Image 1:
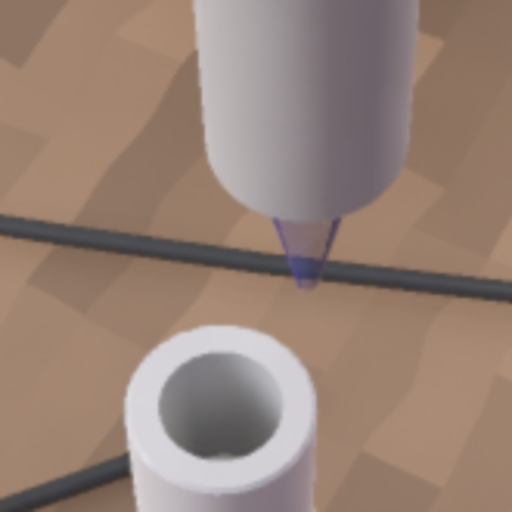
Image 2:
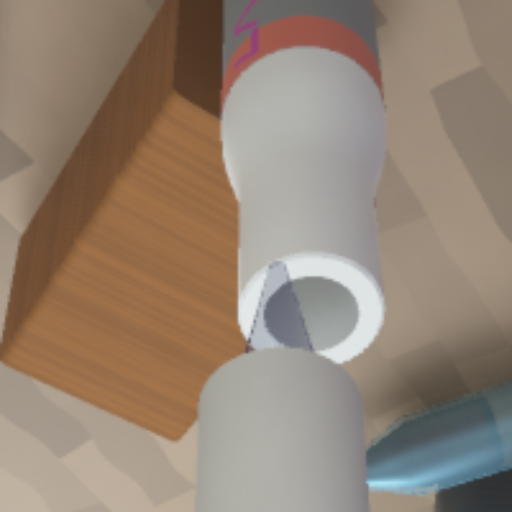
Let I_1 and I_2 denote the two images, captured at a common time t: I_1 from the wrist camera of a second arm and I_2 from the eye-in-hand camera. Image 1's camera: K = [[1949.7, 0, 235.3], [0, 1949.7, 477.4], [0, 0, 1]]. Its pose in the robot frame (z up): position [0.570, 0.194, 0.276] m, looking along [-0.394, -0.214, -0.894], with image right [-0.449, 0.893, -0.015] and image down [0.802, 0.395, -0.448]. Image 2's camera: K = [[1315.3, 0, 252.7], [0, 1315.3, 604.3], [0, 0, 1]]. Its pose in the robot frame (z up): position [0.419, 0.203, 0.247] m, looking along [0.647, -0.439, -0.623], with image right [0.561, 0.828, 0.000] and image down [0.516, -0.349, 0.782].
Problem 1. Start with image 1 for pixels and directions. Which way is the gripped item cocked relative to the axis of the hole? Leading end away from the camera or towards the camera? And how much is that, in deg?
Away, 1 deg
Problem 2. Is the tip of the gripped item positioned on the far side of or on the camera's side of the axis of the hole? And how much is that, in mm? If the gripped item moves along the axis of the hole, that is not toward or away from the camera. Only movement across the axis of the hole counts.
Far side, 9 mm
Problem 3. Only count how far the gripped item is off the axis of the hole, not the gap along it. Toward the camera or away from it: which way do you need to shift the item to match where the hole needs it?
Toward
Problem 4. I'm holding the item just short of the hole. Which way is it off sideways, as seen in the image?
Right.
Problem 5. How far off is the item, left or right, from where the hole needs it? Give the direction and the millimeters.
7 mm right
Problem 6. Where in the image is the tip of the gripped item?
[307, 281]
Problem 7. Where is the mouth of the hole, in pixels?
[220, 405]
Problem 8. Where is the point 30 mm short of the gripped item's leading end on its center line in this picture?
[306, 55]
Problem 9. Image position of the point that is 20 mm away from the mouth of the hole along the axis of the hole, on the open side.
[214, 278]
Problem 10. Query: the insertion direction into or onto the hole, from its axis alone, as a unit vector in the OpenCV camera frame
[0.02, 0.45, 0.89]
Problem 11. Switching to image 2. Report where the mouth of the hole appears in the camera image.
[311, 315]
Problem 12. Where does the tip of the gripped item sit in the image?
[277, 268]
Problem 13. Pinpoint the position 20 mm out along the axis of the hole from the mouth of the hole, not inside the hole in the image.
[316, 442]
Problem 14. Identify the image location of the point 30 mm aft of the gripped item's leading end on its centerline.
[281, 486]
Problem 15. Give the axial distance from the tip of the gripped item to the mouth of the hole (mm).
6 mm
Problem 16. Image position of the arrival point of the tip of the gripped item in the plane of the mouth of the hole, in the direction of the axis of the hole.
[277, 234]
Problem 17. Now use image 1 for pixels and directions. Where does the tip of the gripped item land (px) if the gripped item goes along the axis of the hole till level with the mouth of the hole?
[306, 317]
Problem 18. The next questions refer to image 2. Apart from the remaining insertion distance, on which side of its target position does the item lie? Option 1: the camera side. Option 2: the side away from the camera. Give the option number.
1
